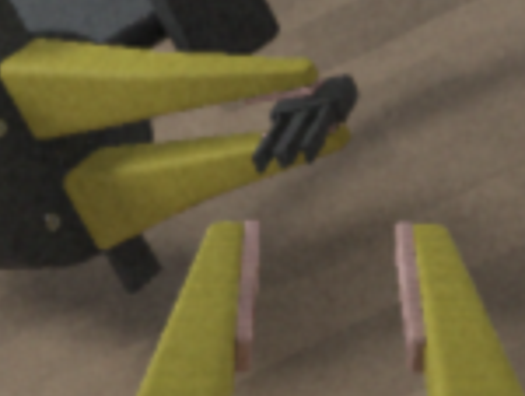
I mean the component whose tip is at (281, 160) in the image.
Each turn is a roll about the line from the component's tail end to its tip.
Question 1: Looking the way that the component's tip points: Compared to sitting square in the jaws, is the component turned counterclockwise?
yes

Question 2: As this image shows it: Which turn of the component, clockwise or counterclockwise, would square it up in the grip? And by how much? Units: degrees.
7° counterclockwise

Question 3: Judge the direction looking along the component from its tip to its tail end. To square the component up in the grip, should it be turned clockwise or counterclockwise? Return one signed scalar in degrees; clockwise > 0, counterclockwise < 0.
-7
